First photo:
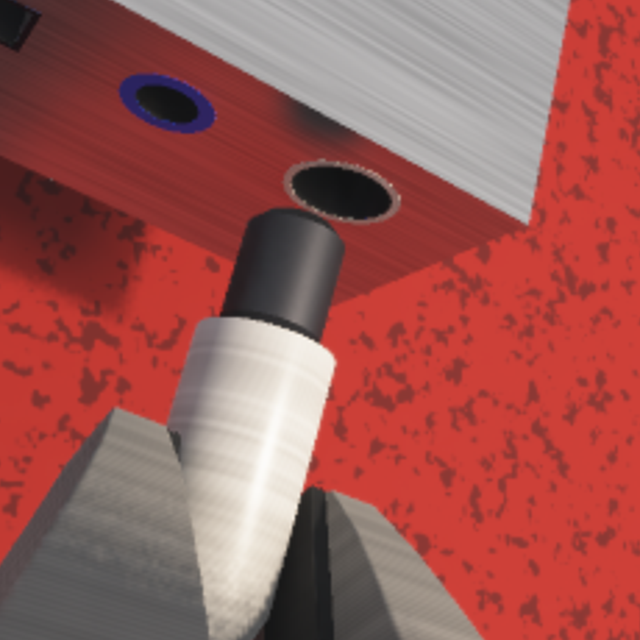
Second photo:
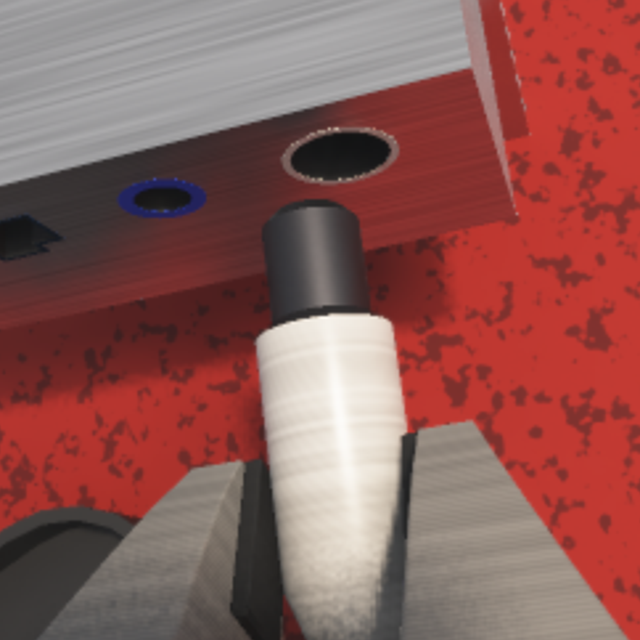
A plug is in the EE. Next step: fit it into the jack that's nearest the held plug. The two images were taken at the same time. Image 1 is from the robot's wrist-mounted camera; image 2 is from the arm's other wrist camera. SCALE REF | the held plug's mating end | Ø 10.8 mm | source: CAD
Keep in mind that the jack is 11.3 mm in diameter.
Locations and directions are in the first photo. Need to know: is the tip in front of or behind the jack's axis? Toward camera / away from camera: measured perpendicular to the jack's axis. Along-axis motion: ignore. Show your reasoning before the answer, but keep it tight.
The first photo: tip at (299, 224), jack at (341, 193)
The second photo: tip at (308, 212), jack at (340, 156)
Let g be the gap along the axis, d the offset away from the first photo's camera, and s the offset to the right in the first photo
s ≈ -3.5 mm
In the first photo it looks 4.2 mm out along the axis: 0.88 g + 0.47 d + 0.01 s = 4.2
In the second photo it looks -4.3 mm across the axis (right is positive): 0.62 d + 0.79 s = -4.3
Solving: g = 6.1 mm, d = -2.5 mm
Answer: In front
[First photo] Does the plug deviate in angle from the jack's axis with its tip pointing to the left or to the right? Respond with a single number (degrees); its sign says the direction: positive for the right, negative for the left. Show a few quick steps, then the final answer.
Tip at (299, 224)
30 mm back along its center line: (222, 496)
If it were straight, that would be at (228, 496)
The difference has a component of 5.7 px to the left
At about 10.3 px/mm, that's 5.7 / 10.3 = 0.6 mm
Its rear end leans asin(0.6 / 30) = 1° that way, so its tip points to the right
Answer: 1
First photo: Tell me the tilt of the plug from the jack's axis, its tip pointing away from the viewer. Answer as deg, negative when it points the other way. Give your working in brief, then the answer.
If it were straight, the plug would be seen about 64° from end-on
It's seen about 66° from end-on
Its rear end leans 66 - 64 = 2° away from the viewer, so its tip points toward the viewer
Answer: -2
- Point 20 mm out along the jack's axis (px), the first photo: (299, 360)
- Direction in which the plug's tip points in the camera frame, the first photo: [0.26, -0.92, 0.28]
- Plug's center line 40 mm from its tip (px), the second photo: (356, 584)
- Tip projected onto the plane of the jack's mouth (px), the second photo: (302, 162)
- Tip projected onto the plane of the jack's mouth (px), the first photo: (312, 174)
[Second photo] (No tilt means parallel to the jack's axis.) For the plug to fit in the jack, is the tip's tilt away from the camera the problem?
No
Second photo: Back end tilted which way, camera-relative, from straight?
Away from the camera.
